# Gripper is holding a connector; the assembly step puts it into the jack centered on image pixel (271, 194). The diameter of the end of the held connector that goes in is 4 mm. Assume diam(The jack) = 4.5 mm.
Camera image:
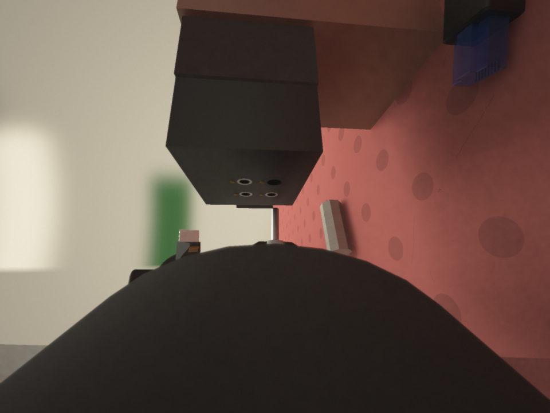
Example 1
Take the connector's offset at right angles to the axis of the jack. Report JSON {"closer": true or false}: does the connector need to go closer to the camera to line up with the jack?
{"closer": true}

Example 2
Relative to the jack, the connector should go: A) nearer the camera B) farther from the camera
A

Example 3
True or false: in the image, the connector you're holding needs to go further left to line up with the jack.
True
